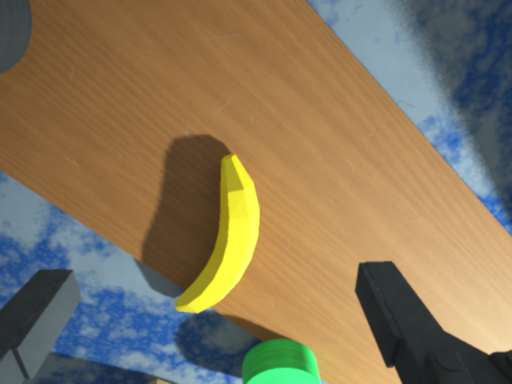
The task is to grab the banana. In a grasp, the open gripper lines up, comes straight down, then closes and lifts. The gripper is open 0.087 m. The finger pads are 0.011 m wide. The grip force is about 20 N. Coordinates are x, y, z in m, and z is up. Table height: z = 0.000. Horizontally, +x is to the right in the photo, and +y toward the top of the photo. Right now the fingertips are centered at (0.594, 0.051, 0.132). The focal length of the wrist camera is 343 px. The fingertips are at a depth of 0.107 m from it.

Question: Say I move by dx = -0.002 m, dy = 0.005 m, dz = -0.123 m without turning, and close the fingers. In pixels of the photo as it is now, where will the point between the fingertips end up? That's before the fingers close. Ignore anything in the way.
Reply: (228, 143)

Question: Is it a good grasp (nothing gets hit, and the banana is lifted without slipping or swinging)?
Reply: No
